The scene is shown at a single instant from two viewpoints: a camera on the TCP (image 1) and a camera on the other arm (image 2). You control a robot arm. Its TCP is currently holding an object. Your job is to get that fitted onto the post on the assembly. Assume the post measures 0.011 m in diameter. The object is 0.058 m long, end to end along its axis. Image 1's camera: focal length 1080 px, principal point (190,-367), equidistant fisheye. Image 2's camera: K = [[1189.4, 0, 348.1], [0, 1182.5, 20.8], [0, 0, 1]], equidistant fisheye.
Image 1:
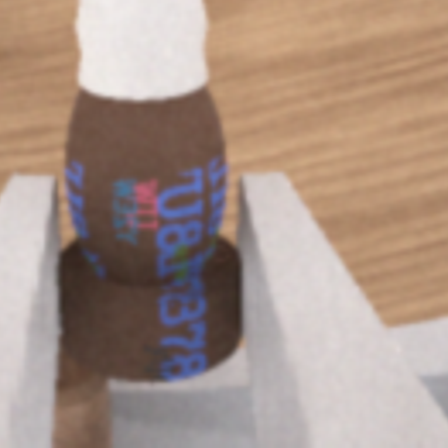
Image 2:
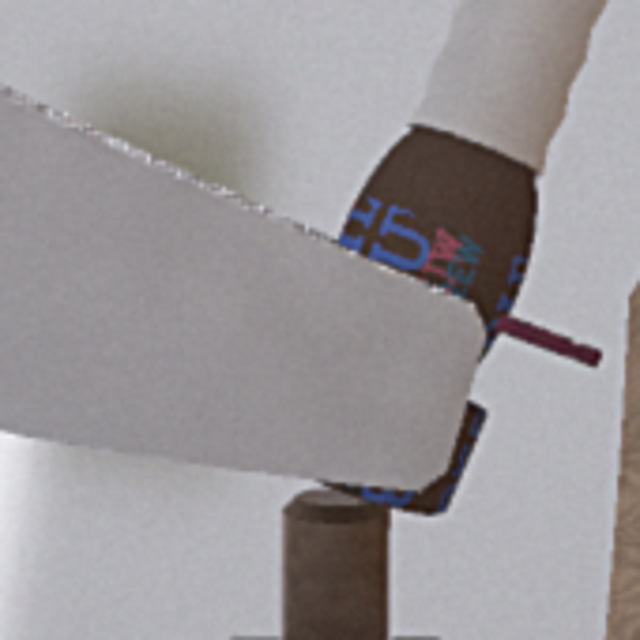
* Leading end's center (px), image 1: (151,335)
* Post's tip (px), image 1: (60,363)
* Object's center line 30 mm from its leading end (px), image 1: (143,98)
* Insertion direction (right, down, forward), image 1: [-0.02, 0.96, 0.29]
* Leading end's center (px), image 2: (343,471)
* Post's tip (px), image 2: (336,496)
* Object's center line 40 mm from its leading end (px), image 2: (504,75)
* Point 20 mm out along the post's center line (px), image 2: (337,303)
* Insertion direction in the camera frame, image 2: [-0.01, 0.99, -0.17]
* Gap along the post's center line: 5 mm
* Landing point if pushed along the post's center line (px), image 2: (342,521)
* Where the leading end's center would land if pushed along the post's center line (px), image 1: (151,359)

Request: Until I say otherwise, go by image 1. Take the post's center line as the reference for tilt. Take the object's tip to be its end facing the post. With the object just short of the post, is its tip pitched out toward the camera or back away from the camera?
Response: Out toward the camera

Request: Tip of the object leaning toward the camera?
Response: Yes

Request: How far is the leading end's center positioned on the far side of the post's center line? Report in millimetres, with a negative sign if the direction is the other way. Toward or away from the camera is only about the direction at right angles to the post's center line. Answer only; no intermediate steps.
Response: 0

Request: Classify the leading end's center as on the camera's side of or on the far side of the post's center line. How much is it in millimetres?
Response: 0 mm

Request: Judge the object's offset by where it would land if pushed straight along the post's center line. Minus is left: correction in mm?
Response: -11 mm

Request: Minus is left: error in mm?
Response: 11 mm

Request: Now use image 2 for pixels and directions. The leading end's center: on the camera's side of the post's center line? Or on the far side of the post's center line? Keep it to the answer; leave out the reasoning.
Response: Camera's side

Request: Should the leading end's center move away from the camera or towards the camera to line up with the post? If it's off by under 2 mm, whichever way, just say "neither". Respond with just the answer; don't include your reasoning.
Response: Away
